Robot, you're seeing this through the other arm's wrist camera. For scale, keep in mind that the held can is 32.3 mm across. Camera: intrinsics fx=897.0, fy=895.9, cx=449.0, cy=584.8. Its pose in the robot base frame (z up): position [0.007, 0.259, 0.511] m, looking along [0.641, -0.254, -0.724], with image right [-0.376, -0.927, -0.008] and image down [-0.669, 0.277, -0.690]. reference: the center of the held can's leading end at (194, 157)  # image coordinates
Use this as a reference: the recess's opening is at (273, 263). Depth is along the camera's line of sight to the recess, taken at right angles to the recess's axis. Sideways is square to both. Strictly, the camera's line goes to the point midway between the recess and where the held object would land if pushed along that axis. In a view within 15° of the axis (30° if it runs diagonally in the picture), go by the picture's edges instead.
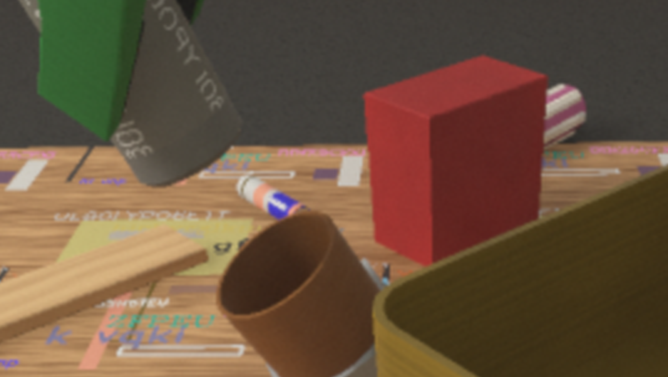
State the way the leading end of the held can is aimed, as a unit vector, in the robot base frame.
[-0.11, -0.35, -0.93]
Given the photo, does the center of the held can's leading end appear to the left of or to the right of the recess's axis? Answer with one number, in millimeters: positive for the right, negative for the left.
1.0
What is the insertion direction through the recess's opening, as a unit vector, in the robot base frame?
[0.00, -0.47, -0.88]
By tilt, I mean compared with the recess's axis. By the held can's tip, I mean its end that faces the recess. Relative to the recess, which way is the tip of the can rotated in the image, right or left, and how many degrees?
Left, 8.0 degrees
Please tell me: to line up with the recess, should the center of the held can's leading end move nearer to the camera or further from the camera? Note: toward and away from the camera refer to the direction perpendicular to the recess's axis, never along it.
further
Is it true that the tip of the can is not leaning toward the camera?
No
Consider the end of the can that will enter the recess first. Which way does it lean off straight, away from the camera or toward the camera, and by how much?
Toward the camera, 5.7°
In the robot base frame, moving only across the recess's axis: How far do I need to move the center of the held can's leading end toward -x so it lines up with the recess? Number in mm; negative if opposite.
-5.8
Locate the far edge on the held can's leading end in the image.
(184, 146)
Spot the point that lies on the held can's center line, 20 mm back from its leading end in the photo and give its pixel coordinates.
(149, 83)
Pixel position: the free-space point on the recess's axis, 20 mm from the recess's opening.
(233, 212)
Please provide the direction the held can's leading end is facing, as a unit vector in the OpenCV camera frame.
[0.37, 0.62, 0.69]
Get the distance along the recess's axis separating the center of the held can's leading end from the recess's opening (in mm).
40.9 mm
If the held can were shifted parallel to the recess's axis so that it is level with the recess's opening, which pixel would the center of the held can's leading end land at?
(282, 269)
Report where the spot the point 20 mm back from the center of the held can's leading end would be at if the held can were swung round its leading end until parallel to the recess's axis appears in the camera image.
(142, 91)
